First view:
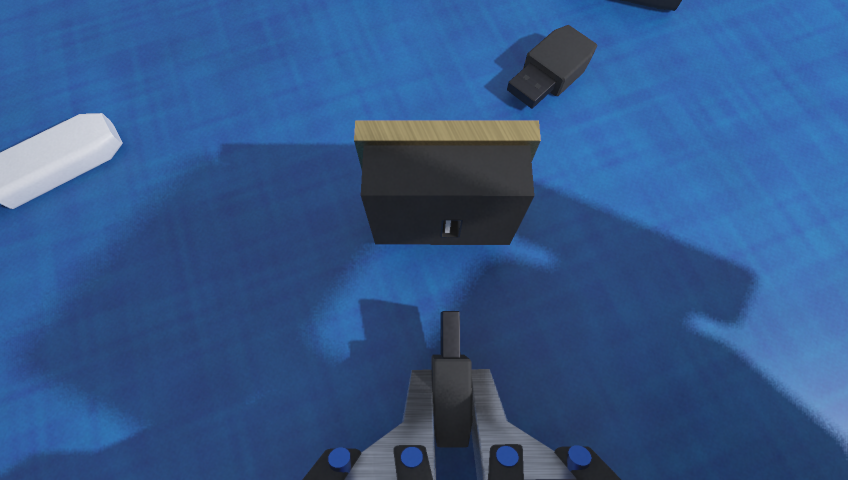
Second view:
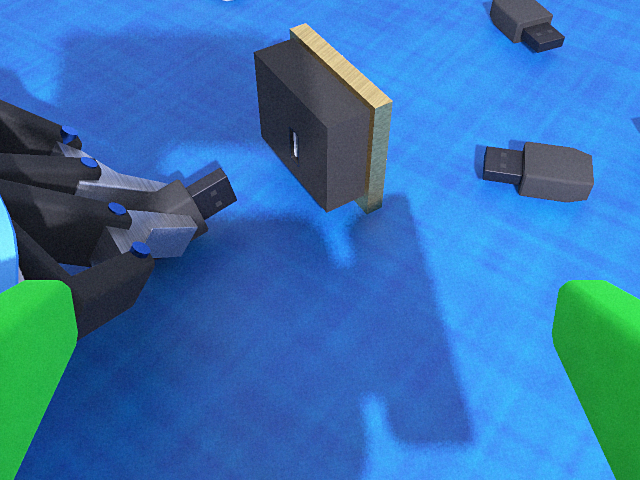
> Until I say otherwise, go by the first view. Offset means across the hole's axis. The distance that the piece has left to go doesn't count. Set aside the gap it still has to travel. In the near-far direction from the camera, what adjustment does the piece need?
Move it nearer the camera.
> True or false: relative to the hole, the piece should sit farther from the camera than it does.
False
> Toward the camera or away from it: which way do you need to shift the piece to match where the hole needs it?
Toward
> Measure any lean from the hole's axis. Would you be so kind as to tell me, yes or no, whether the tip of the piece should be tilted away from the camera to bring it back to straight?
Yes
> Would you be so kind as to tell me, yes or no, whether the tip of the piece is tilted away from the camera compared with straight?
No
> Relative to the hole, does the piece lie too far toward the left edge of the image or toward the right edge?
It lies too far toward the left edge.
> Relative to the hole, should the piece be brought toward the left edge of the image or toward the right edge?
It should be brought toward the right edge.
